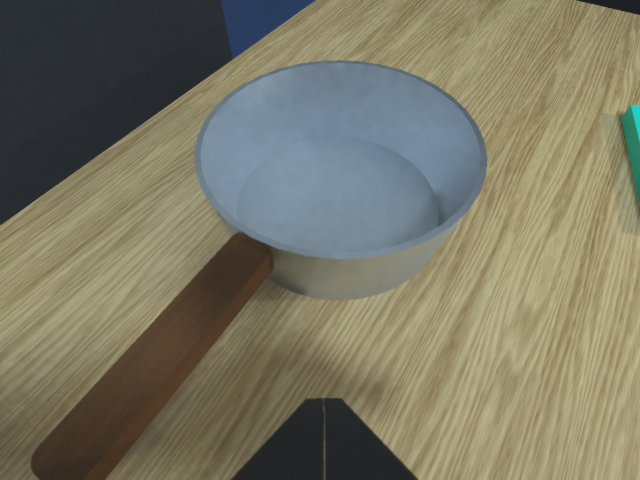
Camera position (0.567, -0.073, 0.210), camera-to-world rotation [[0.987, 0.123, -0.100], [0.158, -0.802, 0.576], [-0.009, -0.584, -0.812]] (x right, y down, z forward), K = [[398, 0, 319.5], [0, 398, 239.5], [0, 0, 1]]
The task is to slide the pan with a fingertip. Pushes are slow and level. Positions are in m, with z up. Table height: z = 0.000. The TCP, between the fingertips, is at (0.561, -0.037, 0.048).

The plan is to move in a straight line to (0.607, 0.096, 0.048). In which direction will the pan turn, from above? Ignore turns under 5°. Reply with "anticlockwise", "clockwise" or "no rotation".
anticlockwise

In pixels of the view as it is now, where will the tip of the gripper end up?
(439, 176)

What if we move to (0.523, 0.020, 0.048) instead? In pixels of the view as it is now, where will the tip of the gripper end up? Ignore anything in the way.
(263, 271)

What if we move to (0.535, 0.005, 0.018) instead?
(285, 328)
